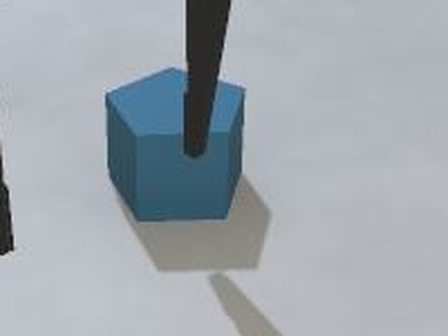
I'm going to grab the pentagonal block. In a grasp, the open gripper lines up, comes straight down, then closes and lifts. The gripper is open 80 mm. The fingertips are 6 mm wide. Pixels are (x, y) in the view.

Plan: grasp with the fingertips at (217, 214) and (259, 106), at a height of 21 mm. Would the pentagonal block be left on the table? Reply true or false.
true
